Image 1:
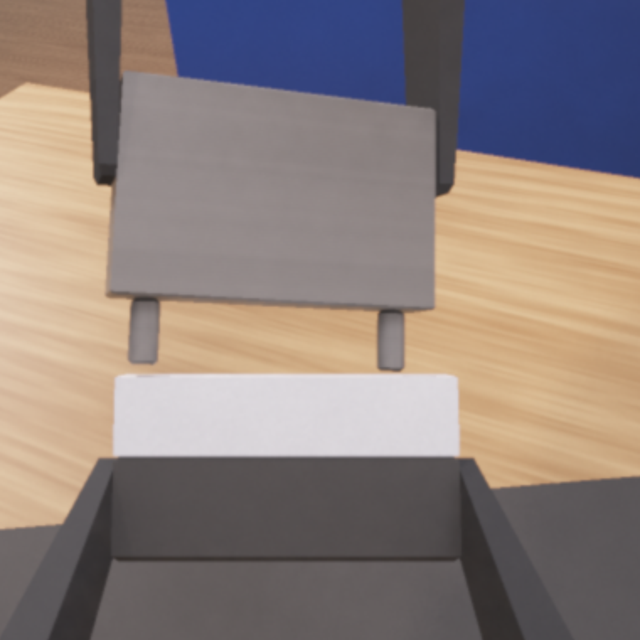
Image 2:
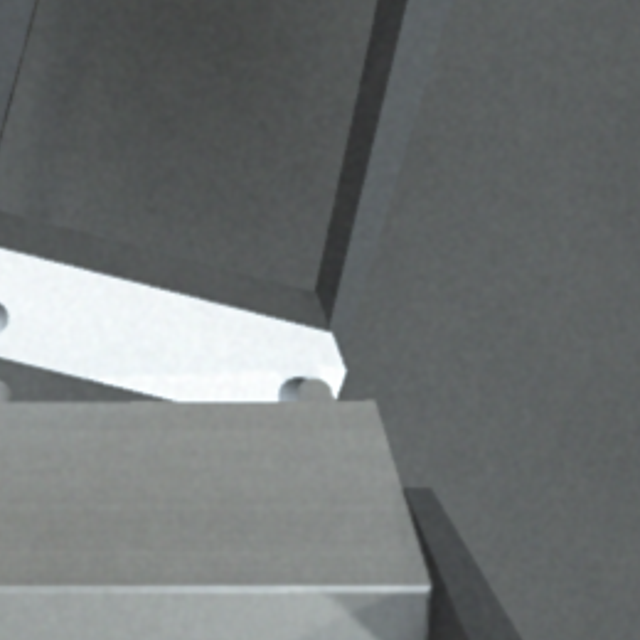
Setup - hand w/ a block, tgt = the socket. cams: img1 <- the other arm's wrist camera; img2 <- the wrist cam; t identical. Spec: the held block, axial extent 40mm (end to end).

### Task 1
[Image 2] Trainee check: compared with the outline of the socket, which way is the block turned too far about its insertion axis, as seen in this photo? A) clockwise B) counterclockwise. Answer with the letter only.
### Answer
B

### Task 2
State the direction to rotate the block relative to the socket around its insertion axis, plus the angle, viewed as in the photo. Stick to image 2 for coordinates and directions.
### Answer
clockwise, 17°

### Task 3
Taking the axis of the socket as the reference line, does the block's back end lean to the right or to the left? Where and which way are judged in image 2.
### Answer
left

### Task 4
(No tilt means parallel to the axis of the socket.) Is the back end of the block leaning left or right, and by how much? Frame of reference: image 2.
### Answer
Left, 2°

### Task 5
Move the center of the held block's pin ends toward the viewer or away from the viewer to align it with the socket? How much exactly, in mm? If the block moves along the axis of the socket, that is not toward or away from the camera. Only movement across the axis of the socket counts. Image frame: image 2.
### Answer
4.1 mm toward

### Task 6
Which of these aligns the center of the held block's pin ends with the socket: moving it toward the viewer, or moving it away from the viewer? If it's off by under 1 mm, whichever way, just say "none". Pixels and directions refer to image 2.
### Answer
toward

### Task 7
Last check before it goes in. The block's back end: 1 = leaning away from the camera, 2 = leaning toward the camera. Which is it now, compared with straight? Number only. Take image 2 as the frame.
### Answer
1

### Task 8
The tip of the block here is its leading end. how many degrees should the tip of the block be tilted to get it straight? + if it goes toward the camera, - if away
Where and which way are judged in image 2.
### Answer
-2°

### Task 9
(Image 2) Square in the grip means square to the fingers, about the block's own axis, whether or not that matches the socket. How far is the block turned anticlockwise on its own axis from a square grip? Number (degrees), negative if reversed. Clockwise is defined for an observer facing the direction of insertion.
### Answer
0
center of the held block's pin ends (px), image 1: (271,368)
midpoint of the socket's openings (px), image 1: (286,375)
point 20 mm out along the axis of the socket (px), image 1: (286,233)
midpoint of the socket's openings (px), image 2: (144,356)
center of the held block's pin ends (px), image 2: (153,392)
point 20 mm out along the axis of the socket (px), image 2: (147,445)
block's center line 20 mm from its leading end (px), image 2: (149,491)
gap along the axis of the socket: 0.9 mm
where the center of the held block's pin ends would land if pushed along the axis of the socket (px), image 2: (153,388)
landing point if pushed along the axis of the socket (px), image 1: (271,374)

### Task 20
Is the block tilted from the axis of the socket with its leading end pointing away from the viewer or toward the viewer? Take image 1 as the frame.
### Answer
toward

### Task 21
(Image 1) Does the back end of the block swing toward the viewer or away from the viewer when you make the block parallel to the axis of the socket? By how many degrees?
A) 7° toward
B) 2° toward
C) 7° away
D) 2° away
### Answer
B
